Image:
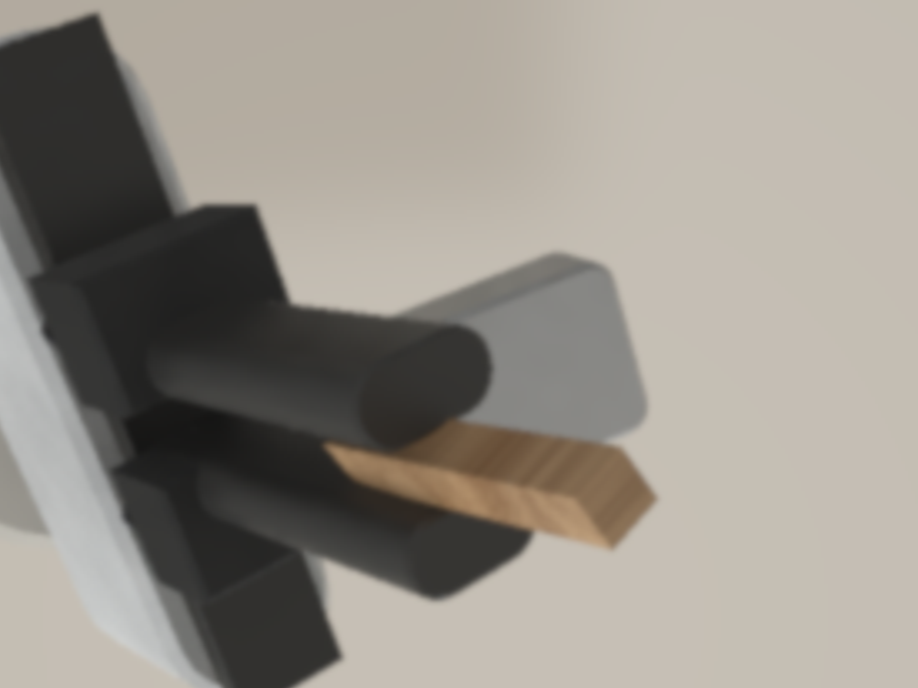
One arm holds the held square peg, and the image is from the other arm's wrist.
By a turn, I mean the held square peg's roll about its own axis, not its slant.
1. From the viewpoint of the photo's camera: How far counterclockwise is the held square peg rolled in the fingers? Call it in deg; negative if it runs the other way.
+19
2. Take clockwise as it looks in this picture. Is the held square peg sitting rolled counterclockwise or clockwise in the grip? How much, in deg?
counterclockwise, 19°
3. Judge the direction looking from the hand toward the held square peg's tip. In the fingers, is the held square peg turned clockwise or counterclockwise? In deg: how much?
clockwise, 19°
